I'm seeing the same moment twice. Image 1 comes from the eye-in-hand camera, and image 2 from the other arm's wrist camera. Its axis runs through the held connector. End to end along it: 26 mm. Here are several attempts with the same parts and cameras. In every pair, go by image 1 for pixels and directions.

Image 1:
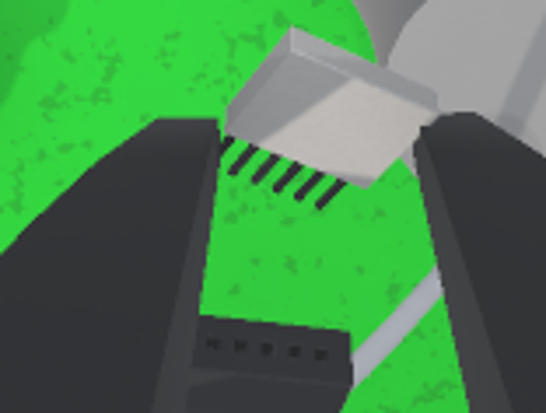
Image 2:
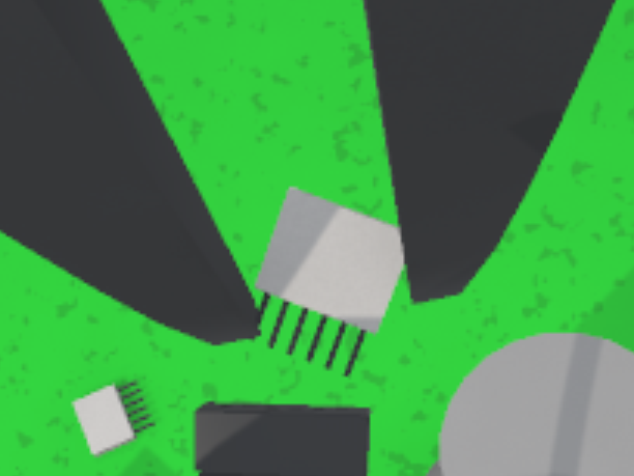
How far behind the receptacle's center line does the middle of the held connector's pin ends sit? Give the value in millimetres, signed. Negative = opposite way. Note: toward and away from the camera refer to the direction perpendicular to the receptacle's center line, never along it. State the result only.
22
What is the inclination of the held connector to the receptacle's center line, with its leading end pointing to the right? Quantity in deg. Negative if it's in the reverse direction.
-19
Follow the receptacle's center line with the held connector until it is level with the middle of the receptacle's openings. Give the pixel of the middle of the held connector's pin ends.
(257, 210)
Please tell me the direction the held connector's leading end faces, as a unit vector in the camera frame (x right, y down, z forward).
[-0.52, 0.60, 0.61]

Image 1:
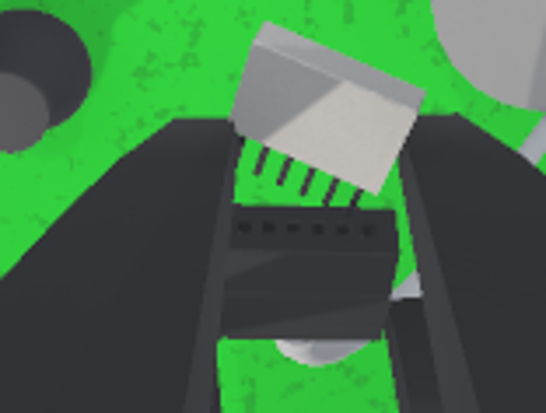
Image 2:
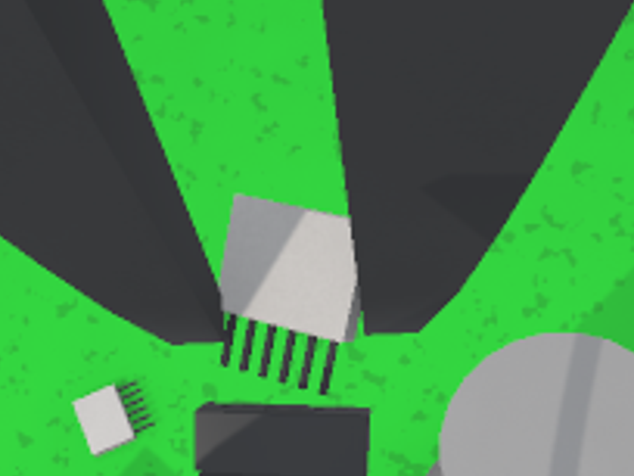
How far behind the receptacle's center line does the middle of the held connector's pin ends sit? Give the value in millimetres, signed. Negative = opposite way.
4
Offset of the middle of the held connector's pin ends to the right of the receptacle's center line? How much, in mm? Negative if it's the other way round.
-3
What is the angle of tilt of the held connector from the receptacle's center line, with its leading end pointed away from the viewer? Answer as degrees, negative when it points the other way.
2
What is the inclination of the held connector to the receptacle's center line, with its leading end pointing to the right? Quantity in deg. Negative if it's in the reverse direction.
-11
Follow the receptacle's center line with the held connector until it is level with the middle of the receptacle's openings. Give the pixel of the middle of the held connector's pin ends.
(289, 204)
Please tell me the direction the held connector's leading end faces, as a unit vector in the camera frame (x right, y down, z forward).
[-0.25, 0.64, 0.73]

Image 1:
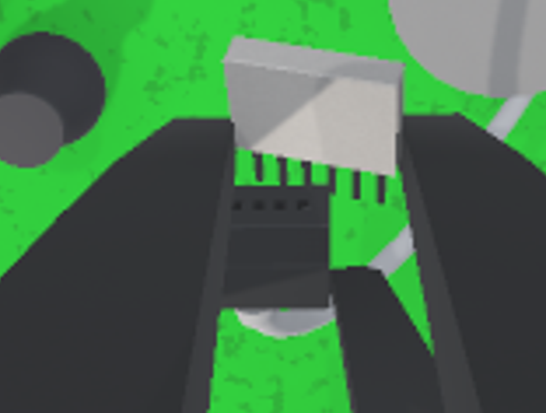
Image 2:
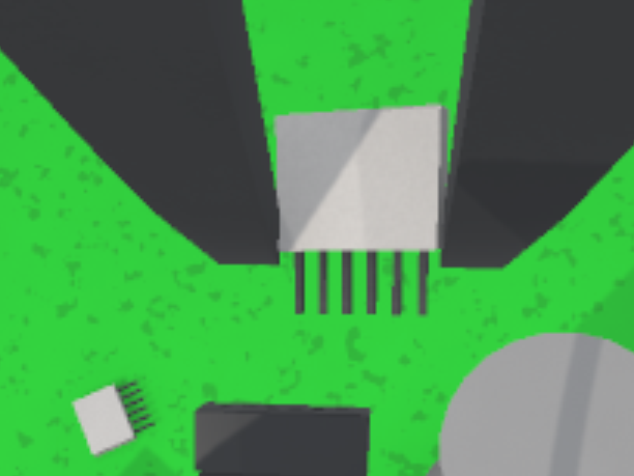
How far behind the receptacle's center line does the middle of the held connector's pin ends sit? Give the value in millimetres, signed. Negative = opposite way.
-10
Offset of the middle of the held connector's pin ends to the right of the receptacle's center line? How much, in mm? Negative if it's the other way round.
11
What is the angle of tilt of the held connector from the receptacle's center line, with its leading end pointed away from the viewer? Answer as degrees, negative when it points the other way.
2
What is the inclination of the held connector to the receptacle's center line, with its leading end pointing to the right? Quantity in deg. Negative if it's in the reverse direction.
2
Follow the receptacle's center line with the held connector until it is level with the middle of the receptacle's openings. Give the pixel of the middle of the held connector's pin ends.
(320, 253)
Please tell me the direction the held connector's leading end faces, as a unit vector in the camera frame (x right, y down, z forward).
[0.04, 0.67, 0.74]
